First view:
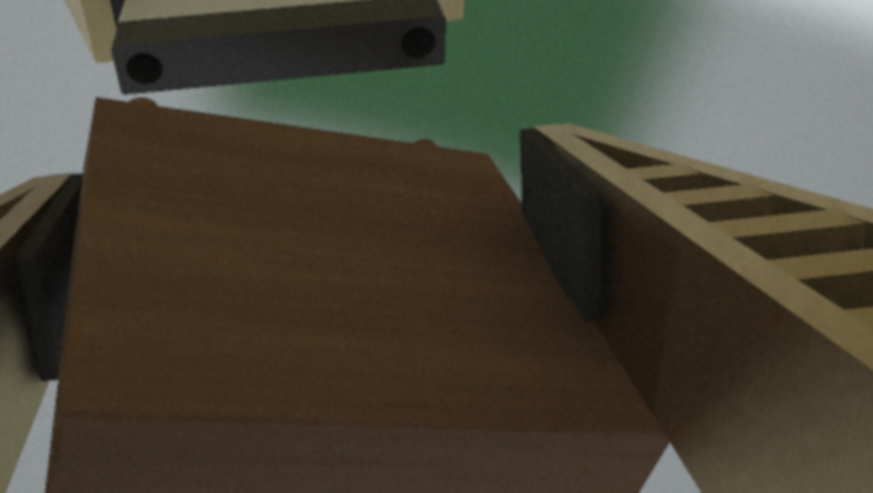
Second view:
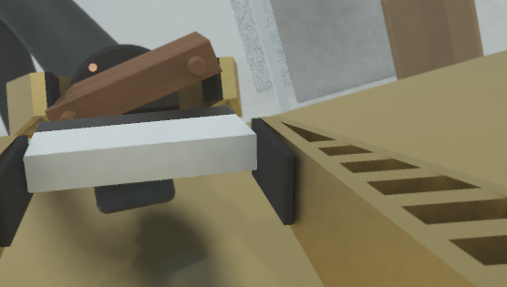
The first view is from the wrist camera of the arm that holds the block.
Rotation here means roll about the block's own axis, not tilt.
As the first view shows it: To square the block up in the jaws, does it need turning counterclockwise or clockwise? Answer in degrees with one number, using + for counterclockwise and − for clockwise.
20
